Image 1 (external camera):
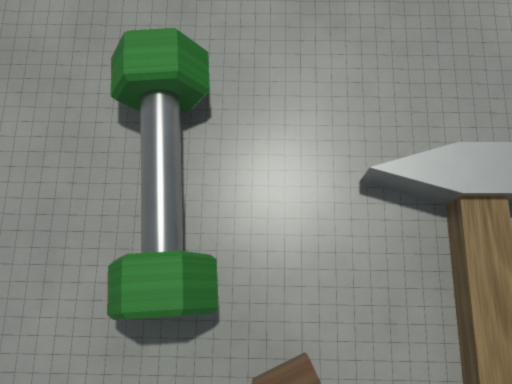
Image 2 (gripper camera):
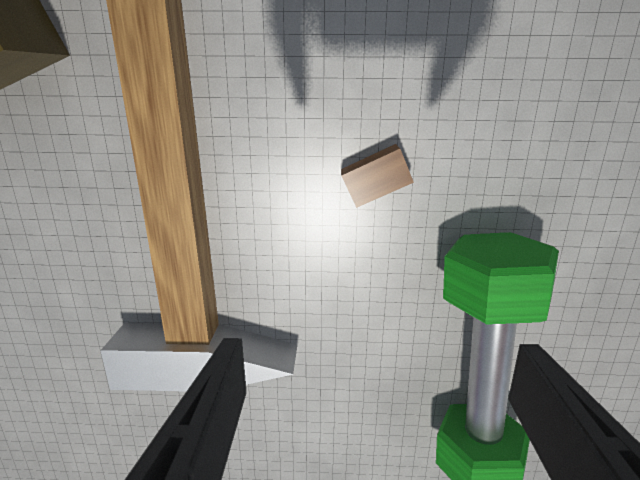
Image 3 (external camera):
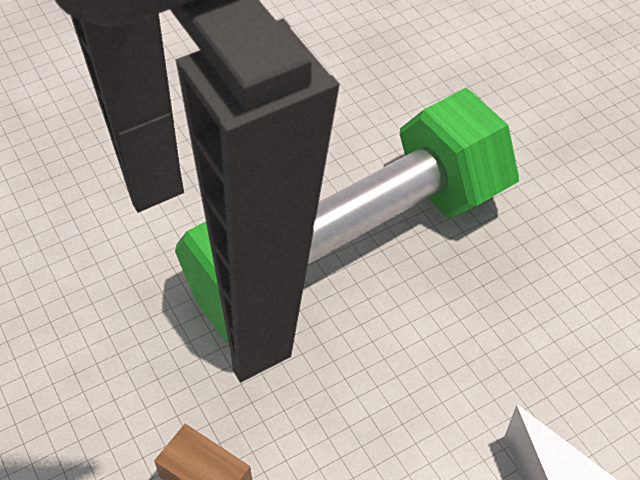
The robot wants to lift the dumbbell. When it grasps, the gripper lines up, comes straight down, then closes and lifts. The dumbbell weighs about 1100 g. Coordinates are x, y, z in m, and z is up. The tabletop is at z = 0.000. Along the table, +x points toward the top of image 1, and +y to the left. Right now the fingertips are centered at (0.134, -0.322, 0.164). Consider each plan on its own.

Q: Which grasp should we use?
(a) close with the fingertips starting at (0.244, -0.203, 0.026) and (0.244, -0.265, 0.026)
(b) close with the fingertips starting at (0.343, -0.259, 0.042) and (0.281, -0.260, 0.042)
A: (a)

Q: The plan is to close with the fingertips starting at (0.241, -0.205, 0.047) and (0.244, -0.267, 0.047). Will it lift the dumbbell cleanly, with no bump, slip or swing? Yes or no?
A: No

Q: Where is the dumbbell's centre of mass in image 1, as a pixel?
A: (161, 174)

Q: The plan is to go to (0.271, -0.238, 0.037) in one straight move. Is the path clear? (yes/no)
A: yes

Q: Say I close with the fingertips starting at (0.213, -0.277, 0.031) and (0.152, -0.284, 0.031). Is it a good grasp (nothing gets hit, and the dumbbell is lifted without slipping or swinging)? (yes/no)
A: no

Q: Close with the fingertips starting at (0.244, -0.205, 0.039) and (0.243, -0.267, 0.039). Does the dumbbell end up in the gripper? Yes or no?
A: No

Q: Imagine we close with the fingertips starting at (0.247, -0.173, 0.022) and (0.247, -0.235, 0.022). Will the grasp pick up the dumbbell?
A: No

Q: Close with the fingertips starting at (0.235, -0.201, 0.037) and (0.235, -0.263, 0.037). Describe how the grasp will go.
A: It slips out of the fingers as they lift.

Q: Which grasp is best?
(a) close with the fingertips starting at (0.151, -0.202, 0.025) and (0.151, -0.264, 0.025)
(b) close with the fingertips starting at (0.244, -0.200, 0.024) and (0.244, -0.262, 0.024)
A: (b)
